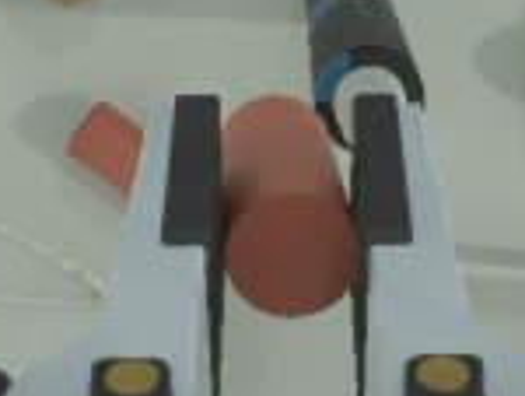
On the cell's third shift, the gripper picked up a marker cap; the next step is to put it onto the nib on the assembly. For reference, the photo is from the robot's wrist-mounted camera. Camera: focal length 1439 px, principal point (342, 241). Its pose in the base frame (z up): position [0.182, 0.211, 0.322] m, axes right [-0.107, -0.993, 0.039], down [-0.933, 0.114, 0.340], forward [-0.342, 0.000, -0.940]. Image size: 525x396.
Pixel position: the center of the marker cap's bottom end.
(274, 148)

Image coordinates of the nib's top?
(377, 133)

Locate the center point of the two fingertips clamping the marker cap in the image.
(286, 180)

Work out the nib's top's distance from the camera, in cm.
20.8 cm

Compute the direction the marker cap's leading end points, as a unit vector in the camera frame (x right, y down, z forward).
[-0.10, -0.38, 0.92]

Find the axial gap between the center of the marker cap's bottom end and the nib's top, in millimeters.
19

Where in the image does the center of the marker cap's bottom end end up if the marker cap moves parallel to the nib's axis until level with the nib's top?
(274, 111)

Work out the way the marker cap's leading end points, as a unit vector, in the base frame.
[0.05, 0.06, -1.00]

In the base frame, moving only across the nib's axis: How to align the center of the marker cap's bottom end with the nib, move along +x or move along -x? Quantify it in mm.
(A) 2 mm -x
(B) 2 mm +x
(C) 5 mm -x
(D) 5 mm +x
C

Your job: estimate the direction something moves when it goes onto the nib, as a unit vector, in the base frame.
[0.00, 0.00, -1.00]

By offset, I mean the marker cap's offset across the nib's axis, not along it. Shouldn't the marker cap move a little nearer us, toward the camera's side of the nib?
No

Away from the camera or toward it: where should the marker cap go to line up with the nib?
Away from it

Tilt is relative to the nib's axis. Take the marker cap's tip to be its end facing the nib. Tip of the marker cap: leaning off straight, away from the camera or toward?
Toward

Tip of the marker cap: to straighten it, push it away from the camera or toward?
Away
